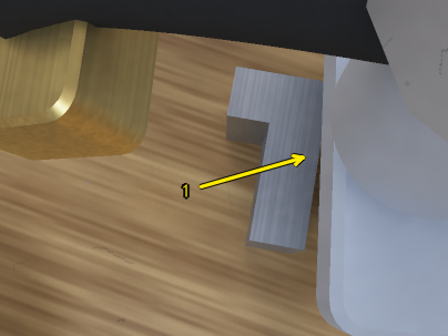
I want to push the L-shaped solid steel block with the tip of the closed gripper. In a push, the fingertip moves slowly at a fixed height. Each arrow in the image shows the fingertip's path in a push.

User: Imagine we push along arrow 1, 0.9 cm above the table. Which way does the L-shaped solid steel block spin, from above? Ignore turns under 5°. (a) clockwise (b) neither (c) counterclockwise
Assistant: c
